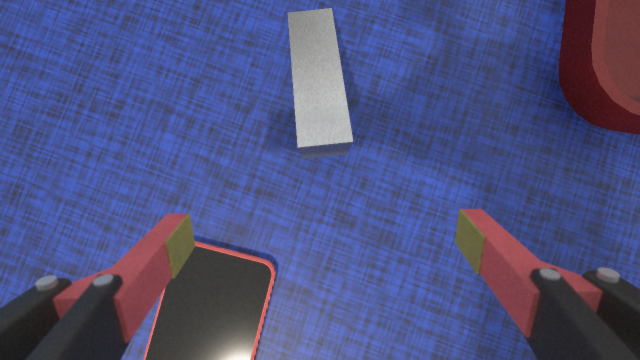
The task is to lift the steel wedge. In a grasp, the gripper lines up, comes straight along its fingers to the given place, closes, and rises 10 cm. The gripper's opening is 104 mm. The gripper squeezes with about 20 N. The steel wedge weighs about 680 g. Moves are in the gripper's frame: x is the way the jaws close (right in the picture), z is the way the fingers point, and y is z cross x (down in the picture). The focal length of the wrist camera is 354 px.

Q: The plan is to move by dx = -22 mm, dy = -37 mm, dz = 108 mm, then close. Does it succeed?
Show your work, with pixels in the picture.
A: Open fingertips: (207, 100) and (368, 97)
Their height above the table: 26 mm
Way in: clear.
The fingers overlap it by 18 mm from their tips.
Width at the pads: 31 mm
Once gripped, the pads press on it head-on.
Weight: about 680 g
Center of mass: (319, 97)
The pads can hold that.
Answer: Yes.
